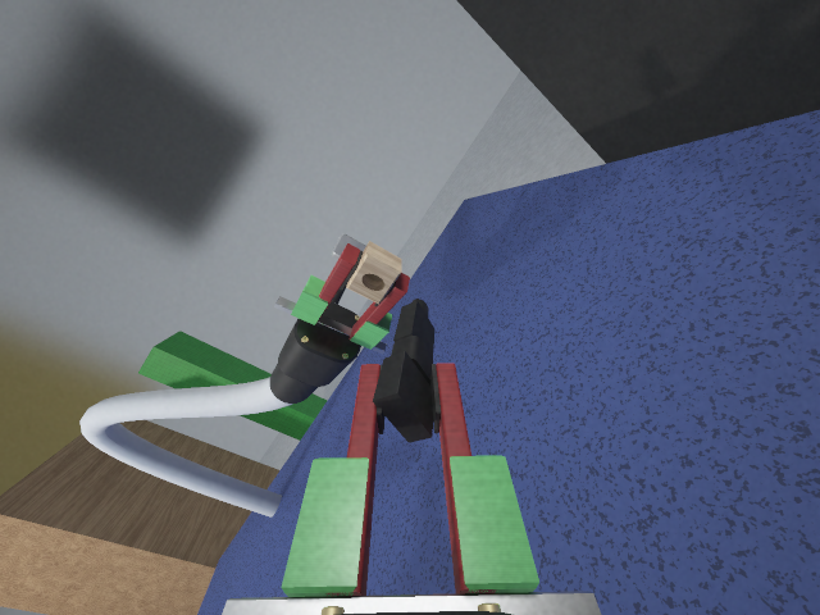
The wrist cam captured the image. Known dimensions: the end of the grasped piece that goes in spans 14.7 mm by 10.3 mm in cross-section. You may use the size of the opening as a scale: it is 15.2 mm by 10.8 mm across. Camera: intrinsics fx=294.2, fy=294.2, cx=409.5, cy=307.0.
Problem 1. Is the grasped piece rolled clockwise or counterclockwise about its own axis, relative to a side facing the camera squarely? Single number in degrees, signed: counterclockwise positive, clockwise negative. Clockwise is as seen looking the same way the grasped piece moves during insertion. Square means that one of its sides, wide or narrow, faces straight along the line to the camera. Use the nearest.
35
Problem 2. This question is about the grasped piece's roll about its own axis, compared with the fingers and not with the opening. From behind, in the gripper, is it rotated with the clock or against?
against
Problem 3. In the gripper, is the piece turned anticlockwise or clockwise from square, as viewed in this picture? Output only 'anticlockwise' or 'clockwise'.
anticlockwise
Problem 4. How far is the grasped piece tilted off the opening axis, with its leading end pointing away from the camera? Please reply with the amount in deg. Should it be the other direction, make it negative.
1
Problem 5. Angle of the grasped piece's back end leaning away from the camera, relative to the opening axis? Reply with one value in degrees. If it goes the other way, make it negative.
-1
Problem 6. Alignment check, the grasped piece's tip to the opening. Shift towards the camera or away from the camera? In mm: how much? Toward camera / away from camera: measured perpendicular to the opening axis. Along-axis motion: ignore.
16.4 mm towards
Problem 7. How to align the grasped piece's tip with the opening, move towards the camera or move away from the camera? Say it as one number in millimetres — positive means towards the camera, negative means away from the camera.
16.4
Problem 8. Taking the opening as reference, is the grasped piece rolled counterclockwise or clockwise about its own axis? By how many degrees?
28° clockwise
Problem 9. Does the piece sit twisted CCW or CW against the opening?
It sits twisted 28° CW.
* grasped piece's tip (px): (420, 307)
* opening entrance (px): (373, 282)
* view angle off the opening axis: 30°
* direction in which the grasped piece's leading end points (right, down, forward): [0.11, -0.55, 0.83]
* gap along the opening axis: 2.3 mm
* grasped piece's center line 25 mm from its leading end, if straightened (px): (422, 331)
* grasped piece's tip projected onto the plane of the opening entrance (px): (420, 305)
